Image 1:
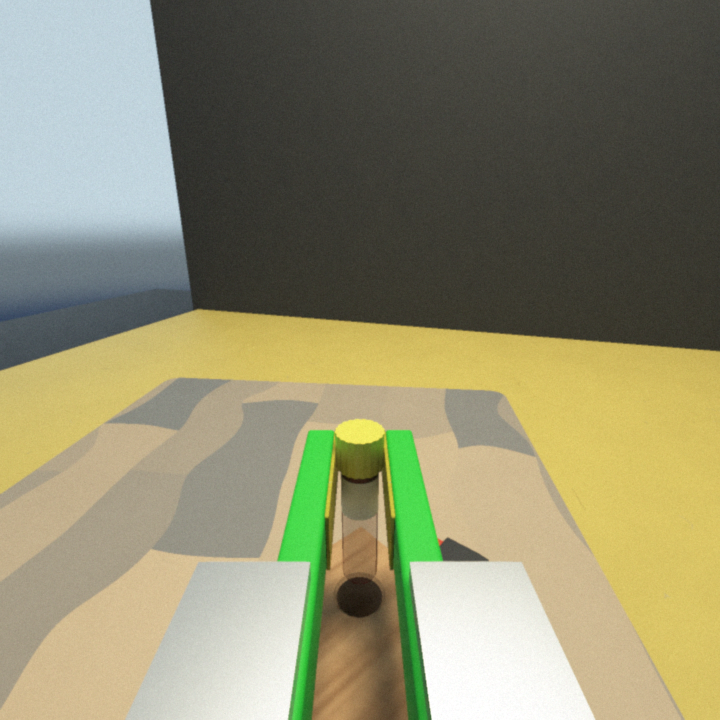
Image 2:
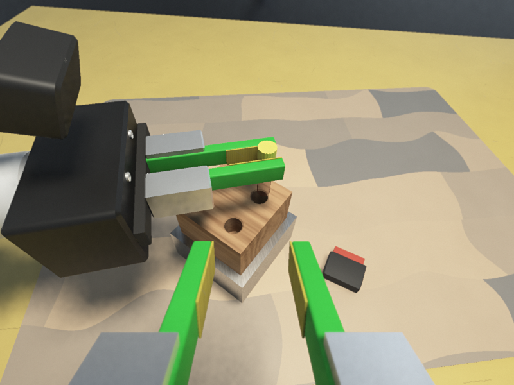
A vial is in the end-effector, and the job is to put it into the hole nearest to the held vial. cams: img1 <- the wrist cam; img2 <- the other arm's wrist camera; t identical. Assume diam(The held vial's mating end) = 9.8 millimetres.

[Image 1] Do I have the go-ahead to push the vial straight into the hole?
No. Shift the vial 3 mm toward the viewer. Then slide it straight in.
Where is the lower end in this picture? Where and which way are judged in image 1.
[359, 571]
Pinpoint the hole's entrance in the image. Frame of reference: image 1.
[359, 593]
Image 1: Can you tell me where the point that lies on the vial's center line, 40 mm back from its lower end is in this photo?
[359, 448]
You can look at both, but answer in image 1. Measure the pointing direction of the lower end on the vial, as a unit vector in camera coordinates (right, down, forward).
[0.00, 0.94, 0.34]
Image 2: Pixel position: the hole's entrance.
[259, 196]
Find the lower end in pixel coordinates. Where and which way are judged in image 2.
[263, 191]
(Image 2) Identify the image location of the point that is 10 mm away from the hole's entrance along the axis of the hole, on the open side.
[260, 188]
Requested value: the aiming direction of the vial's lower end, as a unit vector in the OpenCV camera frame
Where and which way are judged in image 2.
[-0.03, 0.61, 0.79]
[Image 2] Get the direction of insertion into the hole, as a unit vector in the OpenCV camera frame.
[-0.03, 0.61, 0.79]
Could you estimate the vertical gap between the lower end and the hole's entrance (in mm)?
6 mm
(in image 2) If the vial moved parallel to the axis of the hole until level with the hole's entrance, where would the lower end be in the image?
[262, 196]
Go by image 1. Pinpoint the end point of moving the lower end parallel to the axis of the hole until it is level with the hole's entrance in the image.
[359, 586]
